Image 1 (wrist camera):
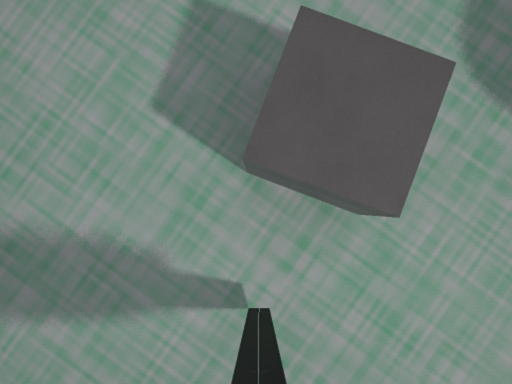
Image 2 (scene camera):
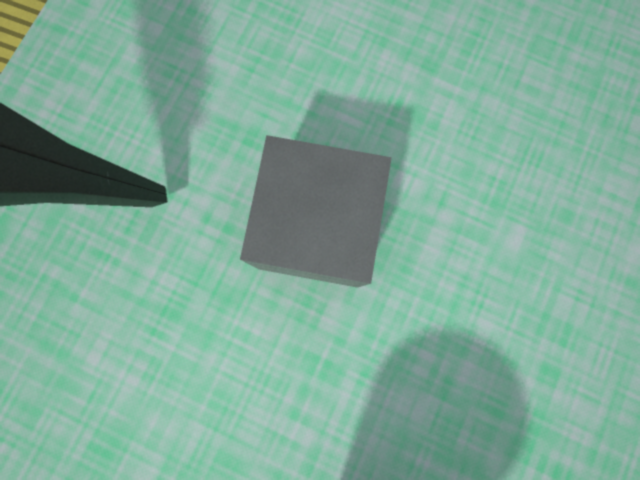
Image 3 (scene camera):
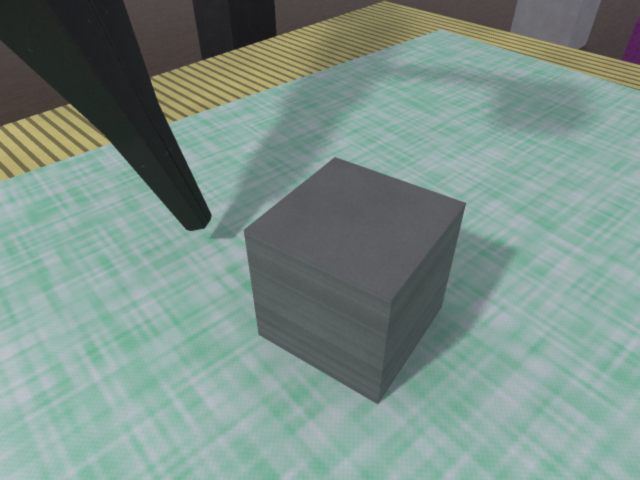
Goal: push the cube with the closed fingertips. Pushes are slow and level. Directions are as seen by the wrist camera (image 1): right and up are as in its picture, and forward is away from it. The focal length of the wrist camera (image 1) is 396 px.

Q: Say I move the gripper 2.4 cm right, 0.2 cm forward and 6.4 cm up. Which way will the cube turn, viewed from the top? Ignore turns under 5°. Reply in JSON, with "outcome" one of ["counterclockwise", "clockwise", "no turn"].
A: {"outcome": "no turn"}
